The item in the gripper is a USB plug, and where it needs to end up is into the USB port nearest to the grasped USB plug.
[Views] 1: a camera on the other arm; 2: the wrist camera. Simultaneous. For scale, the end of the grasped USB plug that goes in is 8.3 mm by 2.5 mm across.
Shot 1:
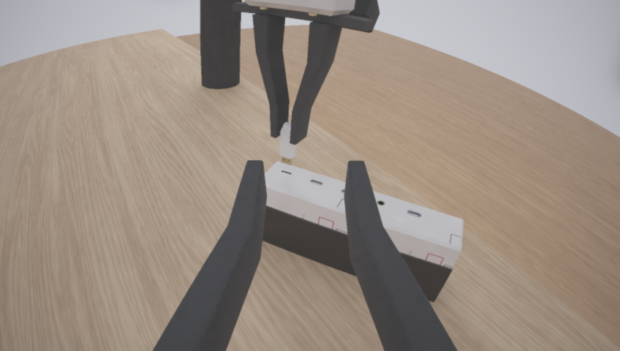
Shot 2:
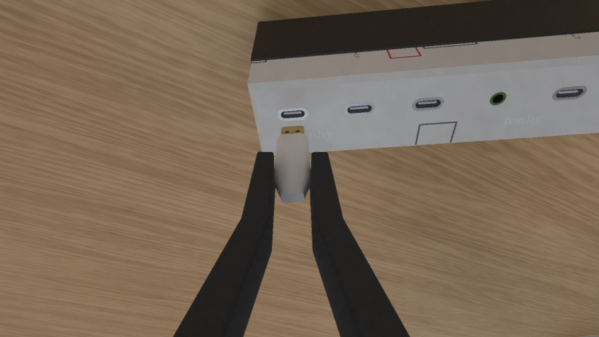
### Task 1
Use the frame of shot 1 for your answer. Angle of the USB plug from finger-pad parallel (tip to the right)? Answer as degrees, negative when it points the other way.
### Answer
0

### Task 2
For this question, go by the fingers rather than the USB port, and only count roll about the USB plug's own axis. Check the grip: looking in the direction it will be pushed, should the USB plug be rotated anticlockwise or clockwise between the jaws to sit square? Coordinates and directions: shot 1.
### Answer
It should be rotated clockwise between the jaws.

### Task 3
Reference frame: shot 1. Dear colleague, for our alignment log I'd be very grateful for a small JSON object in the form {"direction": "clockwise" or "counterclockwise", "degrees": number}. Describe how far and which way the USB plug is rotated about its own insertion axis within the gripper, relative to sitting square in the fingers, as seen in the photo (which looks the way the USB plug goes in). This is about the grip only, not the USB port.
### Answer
{"direction": "counterclockwise", "degrees": 6}
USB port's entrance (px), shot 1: (286, 172)
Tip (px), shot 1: (286, 163)
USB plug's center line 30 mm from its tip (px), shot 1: (288, 127)
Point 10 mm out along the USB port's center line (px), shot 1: (286, 161)
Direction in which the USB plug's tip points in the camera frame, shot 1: [-0.08, 0.82, 0.56]
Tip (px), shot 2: (292, 128)
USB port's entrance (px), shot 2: (292, 114)
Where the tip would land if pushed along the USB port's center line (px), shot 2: (292, 114)
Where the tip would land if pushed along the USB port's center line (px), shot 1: (286, 172)
